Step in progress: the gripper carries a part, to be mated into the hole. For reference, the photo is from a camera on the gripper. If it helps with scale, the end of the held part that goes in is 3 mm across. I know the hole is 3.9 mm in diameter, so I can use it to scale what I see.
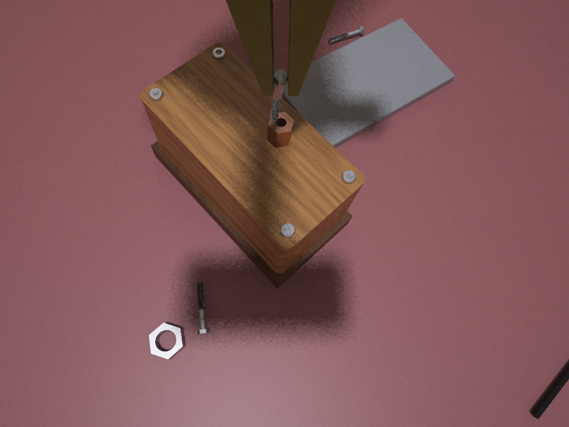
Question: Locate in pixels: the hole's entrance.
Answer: (281, 122)
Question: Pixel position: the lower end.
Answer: (274, 117)
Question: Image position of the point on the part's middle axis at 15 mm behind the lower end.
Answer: (278, 91)
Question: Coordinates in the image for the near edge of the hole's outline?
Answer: (280, 127)
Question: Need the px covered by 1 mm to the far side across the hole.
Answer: 2.3
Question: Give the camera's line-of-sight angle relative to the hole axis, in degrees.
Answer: 34
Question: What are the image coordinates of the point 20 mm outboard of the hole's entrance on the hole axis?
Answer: (285, 87)
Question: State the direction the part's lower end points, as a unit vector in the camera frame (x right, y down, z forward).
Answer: [-0.11, 0.35, 0.93]
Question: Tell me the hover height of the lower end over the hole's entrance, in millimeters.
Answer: 2.3
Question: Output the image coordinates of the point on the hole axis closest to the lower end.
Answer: (281, 118)
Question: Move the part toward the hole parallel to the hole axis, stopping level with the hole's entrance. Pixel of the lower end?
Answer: (273, 121)
